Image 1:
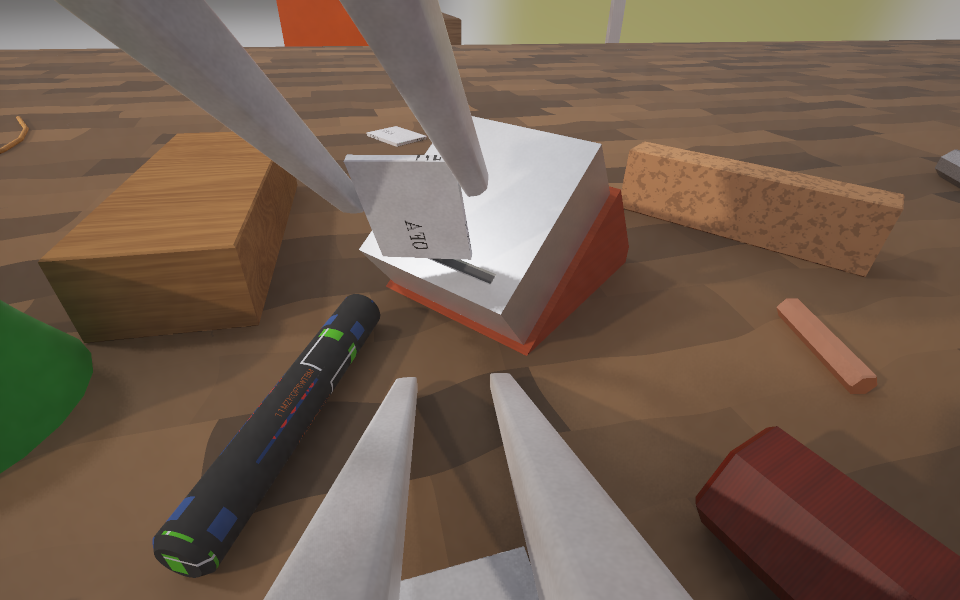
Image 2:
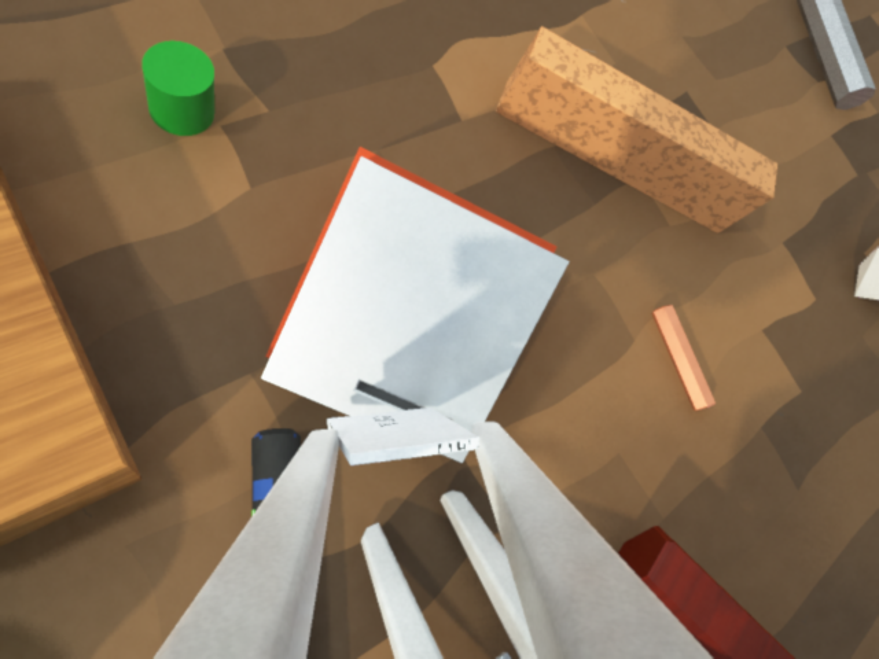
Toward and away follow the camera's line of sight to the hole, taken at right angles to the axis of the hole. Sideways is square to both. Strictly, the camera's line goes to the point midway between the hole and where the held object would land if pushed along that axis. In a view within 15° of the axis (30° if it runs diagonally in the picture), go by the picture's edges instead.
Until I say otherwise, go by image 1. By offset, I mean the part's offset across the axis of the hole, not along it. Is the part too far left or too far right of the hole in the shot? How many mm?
Left, 4 mm

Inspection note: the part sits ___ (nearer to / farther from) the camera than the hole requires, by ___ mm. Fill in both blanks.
Farther from, 3 mm

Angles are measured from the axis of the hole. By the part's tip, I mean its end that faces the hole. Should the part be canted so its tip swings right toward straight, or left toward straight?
Right

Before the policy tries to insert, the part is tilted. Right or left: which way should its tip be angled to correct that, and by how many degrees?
Right, 16.1 degrees

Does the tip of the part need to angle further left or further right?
Further right

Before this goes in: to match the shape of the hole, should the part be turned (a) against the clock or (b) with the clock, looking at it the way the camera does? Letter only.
b

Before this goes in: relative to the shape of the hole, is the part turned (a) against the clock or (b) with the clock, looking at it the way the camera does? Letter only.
a

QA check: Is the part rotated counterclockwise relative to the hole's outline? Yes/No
Yes
